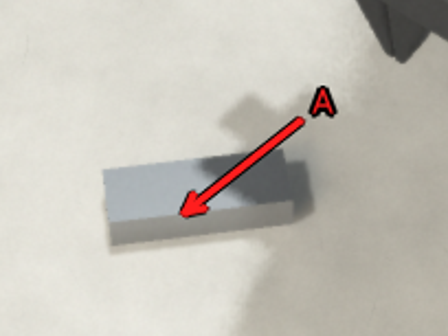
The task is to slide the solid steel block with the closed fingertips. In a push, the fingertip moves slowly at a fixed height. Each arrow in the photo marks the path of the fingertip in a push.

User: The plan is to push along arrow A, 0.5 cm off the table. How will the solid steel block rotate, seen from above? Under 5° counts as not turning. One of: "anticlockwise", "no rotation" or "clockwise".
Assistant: clockwise
